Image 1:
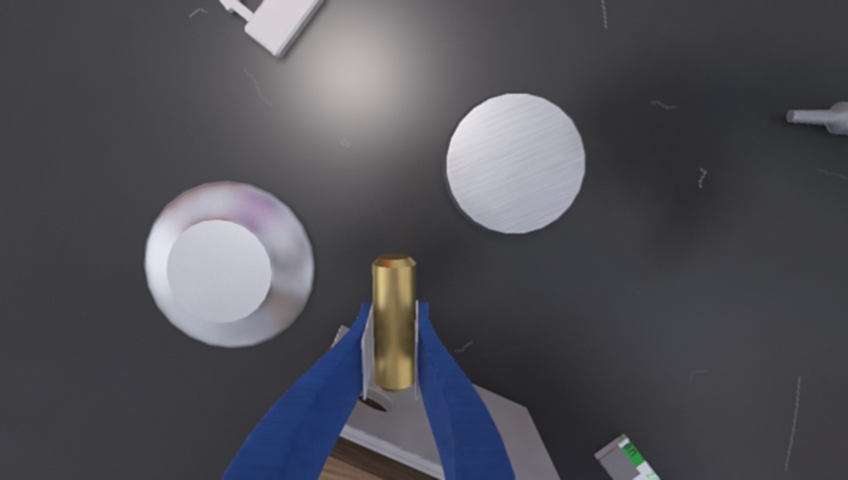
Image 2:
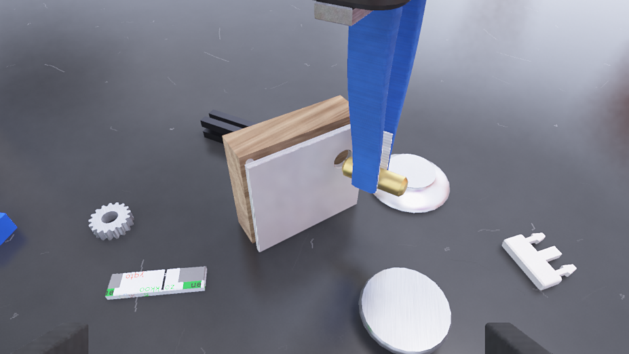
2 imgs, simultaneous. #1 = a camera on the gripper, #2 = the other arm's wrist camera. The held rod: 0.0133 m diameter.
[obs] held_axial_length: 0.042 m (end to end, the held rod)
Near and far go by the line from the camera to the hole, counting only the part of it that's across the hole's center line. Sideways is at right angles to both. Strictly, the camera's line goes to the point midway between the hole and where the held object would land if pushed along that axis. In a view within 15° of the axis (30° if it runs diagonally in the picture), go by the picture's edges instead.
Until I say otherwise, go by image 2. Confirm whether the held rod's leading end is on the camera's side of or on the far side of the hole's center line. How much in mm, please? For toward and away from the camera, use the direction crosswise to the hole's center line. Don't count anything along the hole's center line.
Camera's side, 4.5 mm

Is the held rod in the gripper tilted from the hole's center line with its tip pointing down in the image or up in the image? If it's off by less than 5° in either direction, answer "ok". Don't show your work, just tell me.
Down

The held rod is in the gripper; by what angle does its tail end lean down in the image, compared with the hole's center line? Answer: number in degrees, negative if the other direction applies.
-22

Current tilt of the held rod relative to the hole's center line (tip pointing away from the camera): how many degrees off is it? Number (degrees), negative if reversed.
-13

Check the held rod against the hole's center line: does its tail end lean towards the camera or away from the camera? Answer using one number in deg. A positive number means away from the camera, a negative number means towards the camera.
13
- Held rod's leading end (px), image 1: (395, 385)
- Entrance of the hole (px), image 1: (373, 397)
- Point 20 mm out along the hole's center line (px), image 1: (399, 343)
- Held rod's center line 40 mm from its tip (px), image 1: (394, 263)
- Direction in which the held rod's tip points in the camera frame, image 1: [0.00, 0.98, 0.19]
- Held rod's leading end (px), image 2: (345, 165)
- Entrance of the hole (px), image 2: (343, 159)
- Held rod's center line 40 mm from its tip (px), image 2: (402, 186)
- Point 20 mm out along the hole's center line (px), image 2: (361, 176)
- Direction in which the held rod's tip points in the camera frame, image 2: [-0.85, -0.35, 0.40]
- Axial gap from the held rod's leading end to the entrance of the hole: 7.6 mm
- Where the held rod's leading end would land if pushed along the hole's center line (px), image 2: (338, 158)
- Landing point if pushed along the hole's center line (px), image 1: (385, 406)

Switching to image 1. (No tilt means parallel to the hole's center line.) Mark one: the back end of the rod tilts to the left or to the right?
left

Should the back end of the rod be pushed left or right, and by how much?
Right, 25°
